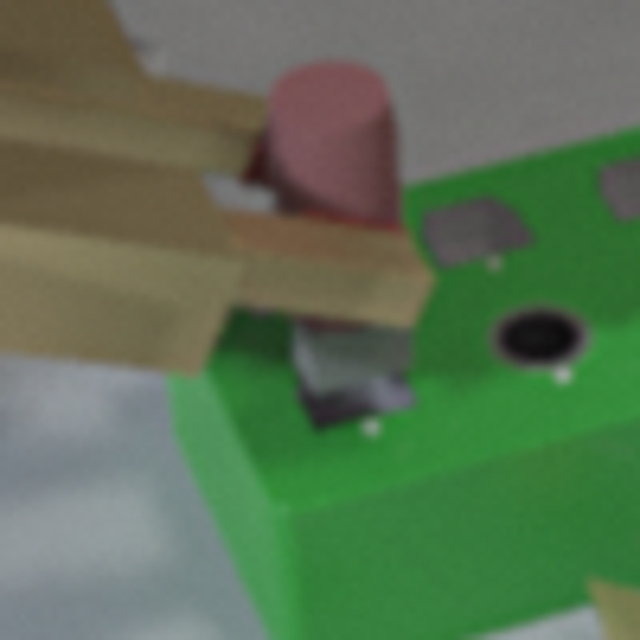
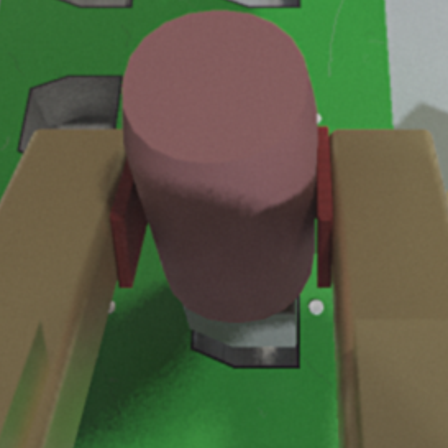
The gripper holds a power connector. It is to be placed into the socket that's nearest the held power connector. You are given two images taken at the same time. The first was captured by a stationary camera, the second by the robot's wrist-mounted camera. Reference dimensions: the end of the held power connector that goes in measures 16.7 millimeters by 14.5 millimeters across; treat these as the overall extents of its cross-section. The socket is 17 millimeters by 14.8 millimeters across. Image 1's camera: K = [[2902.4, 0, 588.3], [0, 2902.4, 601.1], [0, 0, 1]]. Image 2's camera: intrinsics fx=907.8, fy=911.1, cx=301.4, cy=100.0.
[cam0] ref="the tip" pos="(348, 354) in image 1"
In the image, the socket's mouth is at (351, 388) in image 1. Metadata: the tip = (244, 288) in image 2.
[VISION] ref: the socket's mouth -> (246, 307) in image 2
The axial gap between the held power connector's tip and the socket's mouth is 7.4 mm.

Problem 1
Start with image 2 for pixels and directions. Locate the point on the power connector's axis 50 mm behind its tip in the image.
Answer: (215, 84)

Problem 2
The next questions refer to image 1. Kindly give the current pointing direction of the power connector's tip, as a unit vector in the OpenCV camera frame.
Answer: [0.00, 0.70, 0.72]

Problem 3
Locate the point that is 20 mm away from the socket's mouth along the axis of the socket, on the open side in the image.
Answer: (344, 293)

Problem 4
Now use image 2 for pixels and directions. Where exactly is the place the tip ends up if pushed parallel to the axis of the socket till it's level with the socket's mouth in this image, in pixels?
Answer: (247, 307)

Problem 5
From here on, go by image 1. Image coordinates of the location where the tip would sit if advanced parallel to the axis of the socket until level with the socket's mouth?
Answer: (351, 389)

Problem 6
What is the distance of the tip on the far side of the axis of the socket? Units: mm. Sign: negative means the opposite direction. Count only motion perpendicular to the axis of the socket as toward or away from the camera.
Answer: -0.1

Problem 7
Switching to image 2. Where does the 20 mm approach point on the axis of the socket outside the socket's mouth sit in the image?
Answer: (239, 250)

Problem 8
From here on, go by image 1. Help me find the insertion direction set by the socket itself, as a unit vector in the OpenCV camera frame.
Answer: [0.00, 0.70, 0.72]

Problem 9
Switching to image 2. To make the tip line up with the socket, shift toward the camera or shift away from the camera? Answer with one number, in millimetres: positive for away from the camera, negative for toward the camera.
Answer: 0.0

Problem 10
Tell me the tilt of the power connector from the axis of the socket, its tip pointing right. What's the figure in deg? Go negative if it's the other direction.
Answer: 0
